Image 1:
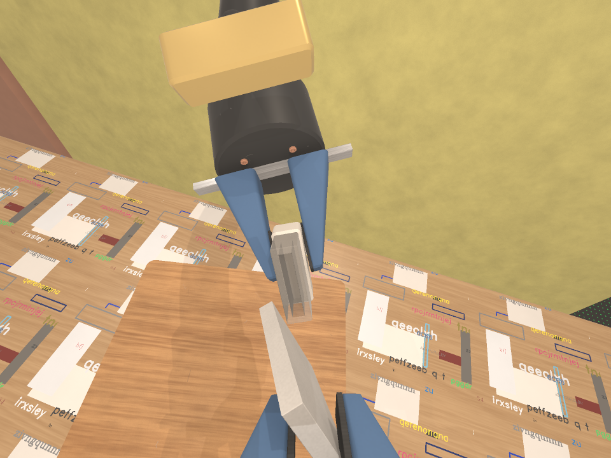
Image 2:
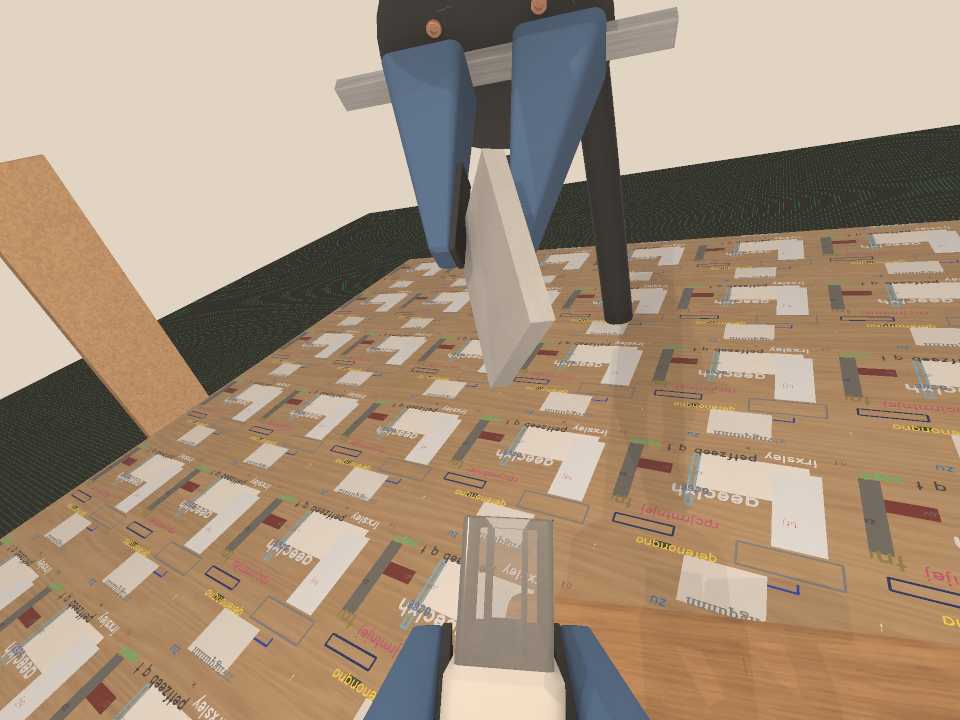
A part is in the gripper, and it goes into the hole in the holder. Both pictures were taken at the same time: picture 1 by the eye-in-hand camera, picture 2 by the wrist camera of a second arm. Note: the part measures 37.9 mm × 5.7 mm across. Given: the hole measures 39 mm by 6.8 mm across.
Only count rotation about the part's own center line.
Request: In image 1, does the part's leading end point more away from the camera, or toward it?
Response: Away

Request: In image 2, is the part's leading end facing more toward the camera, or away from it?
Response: Toward

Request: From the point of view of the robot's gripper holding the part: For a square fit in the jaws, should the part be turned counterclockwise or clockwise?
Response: Clockwise
